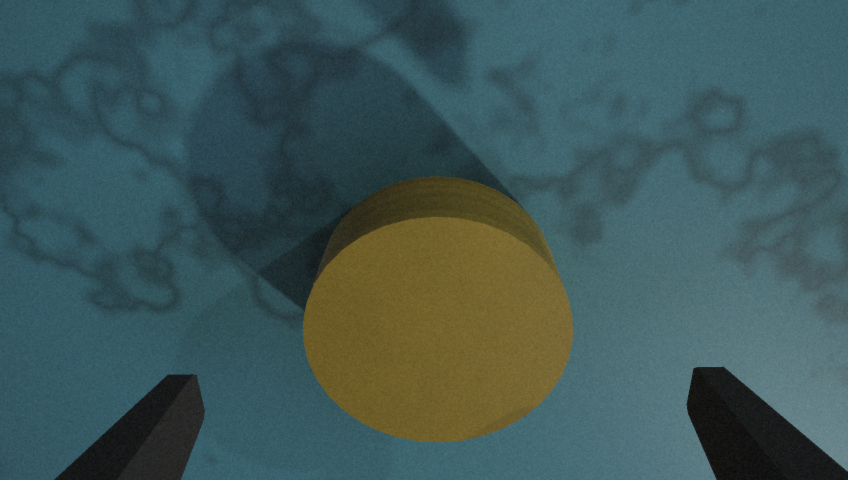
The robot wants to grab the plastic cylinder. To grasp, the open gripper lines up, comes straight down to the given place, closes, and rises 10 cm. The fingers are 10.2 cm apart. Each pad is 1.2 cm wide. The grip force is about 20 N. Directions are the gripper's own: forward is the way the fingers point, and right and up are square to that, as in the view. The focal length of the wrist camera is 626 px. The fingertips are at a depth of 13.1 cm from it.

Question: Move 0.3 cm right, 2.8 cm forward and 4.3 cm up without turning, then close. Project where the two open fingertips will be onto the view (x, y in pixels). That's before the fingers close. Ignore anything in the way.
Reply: (221, 153) and (688, 142)

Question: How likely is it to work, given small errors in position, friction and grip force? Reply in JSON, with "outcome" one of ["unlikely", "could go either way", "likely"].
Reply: {"outcome": "unlikely"}

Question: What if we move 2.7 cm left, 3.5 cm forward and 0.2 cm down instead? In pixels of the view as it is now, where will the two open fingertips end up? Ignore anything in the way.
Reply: (148, 313) and (535, 307)

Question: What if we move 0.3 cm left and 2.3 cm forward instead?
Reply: (220, 332) and (642, 325)

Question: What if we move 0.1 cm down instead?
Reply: (201, 397) and (689, 390)
